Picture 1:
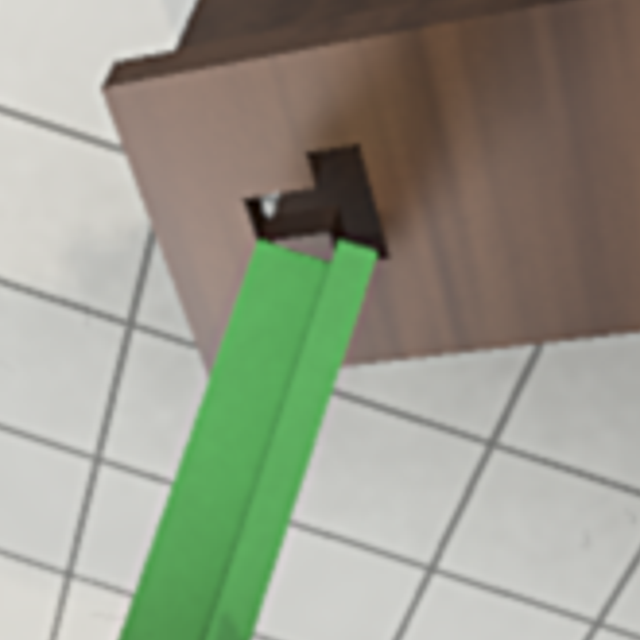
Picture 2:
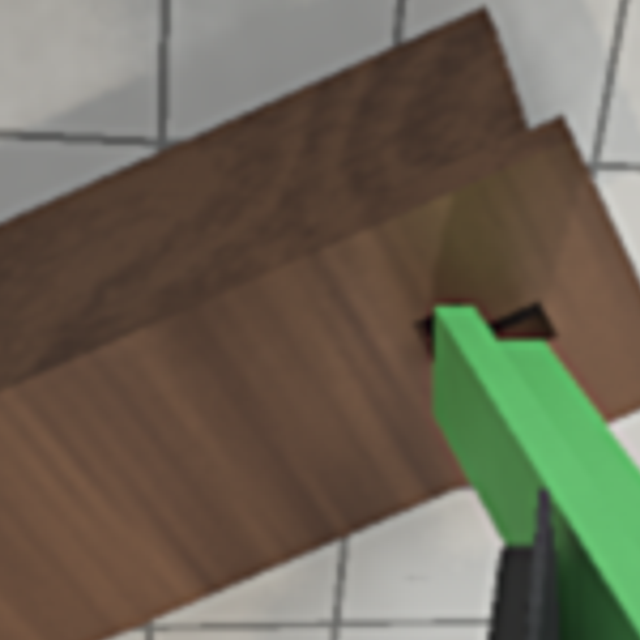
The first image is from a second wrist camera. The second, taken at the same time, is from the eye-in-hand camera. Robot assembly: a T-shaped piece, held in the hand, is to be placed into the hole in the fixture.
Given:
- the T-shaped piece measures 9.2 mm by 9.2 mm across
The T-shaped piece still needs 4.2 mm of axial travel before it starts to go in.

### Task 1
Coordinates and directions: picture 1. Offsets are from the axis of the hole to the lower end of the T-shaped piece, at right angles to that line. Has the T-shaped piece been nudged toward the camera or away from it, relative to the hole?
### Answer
Away from it

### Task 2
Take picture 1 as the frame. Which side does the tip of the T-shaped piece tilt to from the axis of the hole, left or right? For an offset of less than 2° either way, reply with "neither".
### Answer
neither

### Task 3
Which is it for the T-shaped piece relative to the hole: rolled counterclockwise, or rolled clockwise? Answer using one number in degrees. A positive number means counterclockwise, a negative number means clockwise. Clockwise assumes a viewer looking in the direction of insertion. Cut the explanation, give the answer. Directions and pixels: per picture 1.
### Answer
-29

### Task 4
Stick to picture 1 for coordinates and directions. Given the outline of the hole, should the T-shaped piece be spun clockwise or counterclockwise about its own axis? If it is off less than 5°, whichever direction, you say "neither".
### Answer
Counterclockwise

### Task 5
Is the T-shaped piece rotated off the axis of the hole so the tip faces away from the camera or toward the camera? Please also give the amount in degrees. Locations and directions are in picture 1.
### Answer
Toward, 19°
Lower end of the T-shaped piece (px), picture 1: (312, 263)
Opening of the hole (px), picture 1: (311, 212)
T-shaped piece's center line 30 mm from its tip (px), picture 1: (200, 594)
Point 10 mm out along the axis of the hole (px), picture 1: (287, 288)
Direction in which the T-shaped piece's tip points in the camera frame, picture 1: [0.30, -0.90, 0.31]
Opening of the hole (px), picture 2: (493, 343)
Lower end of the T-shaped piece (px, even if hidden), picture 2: (487, 358)
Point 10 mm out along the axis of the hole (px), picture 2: (512, 415)
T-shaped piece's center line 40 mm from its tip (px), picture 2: (608, 541)
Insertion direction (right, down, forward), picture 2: [-0.24, -0.68, 0.70]
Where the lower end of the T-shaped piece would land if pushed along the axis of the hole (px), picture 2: (480, 328)
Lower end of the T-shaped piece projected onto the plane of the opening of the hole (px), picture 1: (322, 232)

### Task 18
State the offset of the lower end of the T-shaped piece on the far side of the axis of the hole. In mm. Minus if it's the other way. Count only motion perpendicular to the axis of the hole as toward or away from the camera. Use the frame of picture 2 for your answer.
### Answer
-1.8

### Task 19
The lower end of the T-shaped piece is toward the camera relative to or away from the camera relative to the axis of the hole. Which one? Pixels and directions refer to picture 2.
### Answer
Toward
